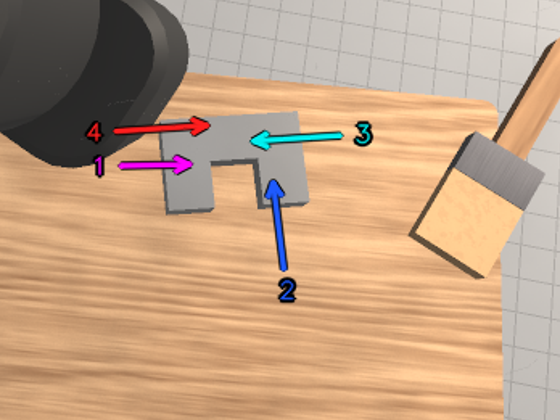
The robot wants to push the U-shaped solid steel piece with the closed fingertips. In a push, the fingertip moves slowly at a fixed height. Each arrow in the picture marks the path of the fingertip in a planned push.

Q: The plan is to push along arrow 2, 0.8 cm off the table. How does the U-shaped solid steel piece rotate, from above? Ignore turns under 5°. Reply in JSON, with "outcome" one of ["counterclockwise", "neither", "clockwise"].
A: {"outcome": "counterclockwise"}

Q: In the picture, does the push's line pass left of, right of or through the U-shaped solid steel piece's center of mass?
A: Right of it

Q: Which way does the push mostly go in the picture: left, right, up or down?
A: up
